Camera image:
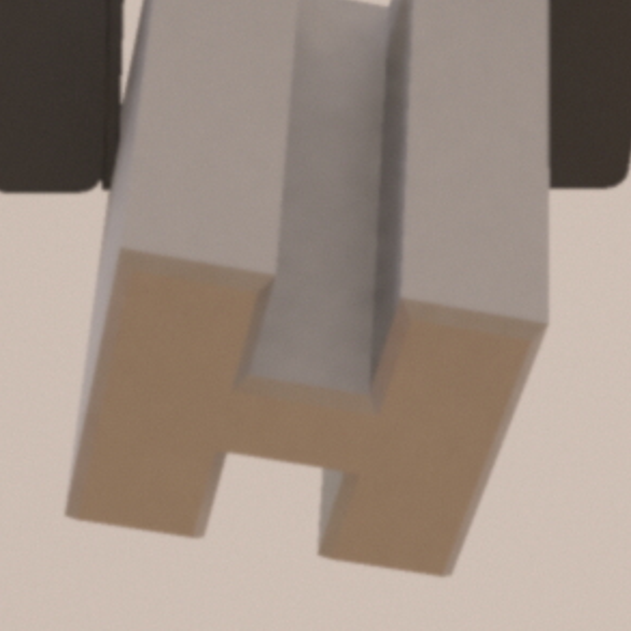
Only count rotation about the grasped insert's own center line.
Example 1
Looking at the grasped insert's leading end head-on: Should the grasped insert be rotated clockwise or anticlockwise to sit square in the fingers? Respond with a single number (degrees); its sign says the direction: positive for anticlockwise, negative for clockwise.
6
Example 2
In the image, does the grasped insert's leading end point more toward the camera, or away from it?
Toward
